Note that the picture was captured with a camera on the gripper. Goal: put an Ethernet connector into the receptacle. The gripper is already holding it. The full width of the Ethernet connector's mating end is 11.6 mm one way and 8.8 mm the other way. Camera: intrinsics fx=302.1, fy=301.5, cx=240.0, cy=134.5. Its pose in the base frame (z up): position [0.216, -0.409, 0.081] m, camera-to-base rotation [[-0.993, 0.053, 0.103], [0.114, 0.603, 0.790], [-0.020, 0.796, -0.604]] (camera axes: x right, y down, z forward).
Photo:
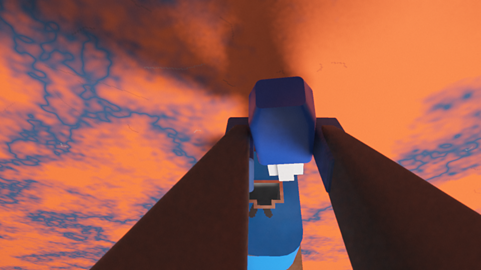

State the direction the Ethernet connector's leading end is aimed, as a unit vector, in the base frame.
[-0.05, 0.99, -0.11]

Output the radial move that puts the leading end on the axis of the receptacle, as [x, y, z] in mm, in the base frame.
[7.6, -0.7, 5.1]

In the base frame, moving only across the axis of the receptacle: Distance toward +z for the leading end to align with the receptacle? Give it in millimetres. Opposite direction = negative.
5.1

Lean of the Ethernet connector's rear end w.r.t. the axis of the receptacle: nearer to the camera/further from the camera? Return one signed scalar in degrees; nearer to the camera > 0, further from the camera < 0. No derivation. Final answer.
7.6

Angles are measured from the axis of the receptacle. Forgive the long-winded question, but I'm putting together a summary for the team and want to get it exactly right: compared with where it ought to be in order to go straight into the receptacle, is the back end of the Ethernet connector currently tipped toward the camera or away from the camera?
Toward

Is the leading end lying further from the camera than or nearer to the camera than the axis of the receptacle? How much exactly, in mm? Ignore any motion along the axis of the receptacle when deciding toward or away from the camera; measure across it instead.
6.3 mm further

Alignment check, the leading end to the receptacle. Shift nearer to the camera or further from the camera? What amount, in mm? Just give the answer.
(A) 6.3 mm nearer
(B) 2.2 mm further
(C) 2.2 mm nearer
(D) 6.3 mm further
A

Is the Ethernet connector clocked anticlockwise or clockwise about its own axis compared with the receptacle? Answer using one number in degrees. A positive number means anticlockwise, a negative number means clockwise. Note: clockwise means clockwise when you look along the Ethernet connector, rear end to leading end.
-0.7

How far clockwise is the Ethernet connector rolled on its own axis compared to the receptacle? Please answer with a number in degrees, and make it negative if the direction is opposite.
0.7

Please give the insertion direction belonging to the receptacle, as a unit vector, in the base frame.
[0.09, 1.00, 0.00]

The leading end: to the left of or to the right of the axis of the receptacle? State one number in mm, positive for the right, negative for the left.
6.7

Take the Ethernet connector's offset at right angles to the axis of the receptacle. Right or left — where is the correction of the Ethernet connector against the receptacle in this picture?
Left

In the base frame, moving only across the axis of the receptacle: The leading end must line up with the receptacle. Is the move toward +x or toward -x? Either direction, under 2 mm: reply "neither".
+x

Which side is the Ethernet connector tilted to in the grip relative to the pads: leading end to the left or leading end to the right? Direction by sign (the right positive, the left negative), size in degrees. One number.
7.3
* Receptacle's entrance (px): (263, 191)
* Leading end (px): (285, 166)
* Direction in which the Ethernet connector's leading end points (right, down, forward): [0.16, 0.51, 0.85]
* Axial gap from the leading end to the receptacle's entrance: 9.3 mm
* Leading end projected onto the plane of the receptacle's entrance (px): (283, 179)
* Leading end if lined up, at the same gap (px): (264, 179)
